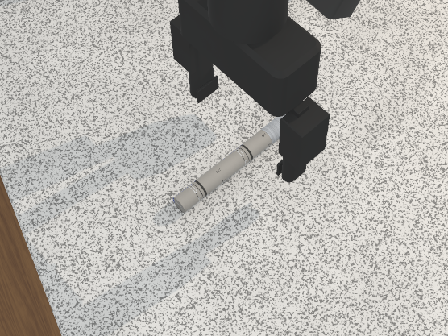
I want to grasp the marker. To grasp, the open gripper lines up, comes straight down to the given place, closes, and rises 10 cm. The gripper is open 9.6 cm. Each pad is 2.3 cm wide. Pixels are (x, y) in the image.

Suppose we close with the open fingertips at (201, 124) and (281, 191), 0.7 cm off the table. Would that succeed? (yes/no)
yes
